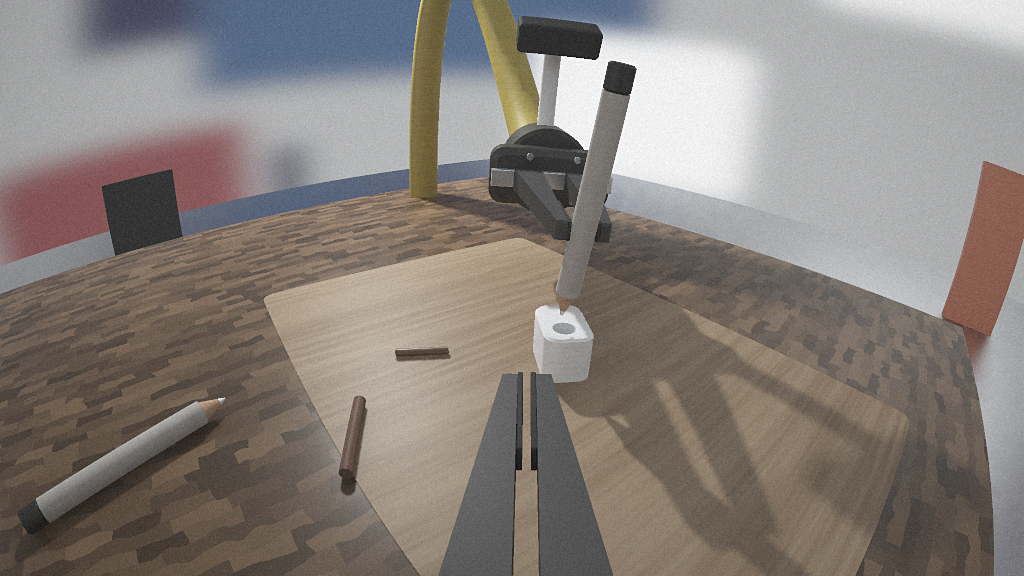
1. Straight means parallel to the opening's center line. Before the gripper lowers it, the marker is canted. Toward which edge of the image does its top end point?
Right
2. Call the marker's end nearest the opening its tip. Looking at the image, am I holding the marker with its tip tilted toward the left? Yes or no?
Yes
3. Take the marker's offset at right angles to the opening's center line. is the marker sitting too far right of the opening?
no
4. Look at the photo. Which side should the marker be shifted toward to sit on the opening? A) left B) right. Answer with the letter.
B
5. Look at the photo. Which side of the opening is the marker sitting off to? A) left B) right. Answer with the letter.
A
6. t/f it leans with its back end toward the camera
true
